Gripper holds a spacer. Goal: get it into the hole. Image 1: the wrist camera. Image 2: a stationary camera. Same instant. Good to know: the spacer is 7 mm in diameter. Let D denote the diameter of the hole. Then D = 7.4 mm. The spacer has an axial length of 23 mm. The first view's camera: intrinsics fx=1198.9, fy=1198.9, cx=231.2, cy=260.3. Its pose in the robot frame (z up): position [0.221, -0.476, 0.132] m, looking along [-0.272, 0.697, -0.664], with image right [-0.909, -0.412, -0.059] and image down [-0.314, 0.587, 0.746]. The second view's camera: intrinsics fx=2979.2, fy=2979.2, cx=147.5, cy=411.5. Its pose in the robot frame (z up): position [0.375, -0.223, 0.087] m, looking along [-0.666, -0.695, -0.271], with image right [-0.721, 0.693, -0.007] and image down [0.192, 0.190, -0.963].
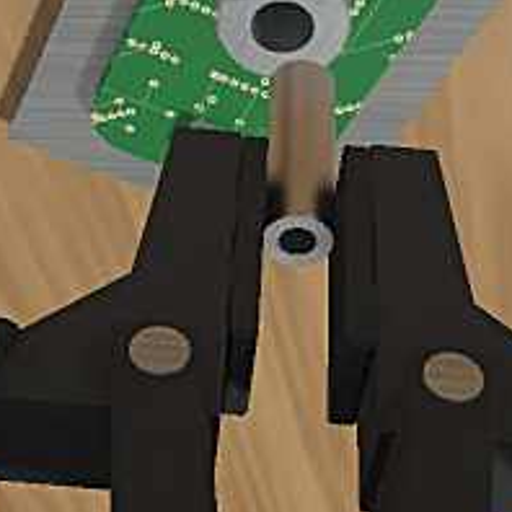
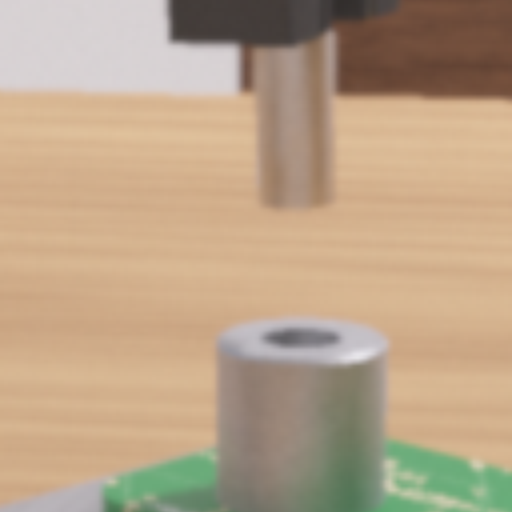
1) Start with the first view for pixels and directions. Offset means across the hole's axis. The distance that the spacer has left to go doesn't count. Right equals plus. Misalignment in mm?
2.4 mm
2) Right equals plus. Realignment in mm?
-2.4 mm
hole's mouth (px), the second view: [301, 338]
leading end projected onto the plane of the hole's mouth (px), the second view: [296, 330]
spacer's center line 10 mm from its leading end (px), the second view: [294, 90]
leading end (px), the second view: [296, 202]
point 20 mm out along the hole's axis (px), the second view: [303, 115]
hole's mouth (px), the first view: [282, 27]
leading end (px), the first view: [301, 86]
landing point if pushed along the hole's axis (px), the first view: [303, 18]
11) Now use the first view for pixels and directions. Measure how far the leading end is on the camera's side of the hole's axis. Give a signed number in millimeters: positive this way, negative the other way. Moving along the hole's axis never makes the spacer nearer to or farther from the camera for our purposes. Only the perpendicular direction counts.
1.3
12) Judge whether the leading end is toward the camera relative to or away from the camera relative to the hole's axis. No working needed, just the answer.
toward
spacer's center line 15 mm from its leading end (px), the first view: [299, 182]
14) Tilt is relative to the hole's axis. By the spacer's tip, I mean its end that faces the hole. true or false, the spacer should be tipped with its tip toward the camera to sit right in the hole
true
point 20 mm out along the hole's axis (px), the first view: [276, 147]
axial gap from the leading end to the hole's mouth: 11.8 mm
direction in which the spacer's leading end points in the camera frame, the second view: [0.04, 0.97, 0.26]
